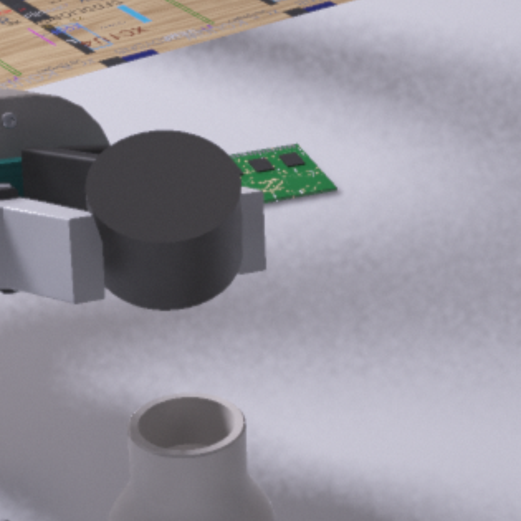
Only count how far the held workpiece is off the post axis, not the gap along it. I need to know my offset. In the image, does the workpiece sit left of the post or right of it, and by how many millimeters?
Left of it, 2.9 mm
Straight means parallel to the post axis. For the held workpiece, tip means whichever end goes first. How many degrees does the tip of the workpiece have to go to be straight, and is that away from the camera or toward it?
20°, toward the camera
